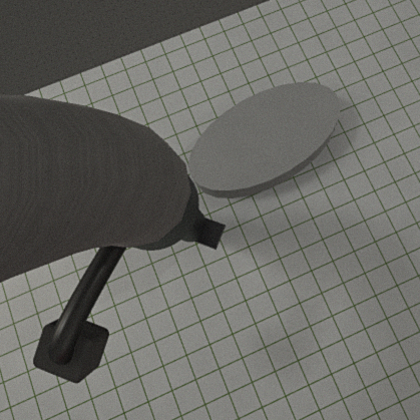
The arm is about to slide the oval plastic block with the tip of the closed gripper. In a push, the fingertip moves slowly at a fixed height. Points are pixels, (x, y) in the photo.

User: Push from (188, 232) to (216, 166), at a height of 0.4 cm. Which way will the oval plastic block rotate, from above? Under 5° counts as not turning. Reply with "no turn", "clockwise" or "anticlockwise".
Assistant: clockwise
